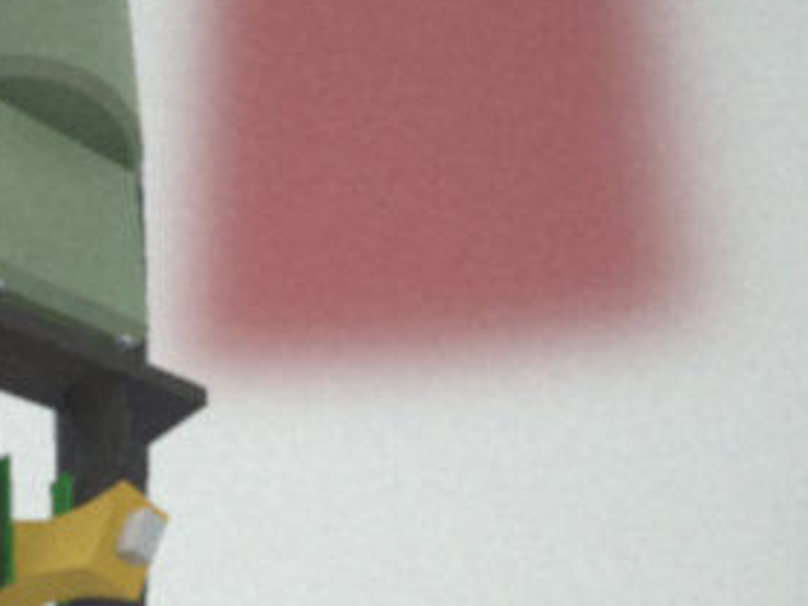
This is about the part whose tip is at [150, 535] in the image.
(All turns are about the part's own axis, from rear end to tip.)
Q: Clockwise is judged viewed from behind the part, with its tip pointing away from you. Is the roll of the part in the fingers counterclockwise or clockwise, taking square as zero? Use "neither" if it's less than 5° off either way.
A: Counterclockwise

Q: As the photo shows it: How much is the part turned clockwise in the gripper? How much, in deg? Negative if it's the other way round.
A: 19

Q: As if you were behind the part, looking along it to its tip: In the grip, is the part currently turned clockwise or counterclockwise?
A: Counterclockwise
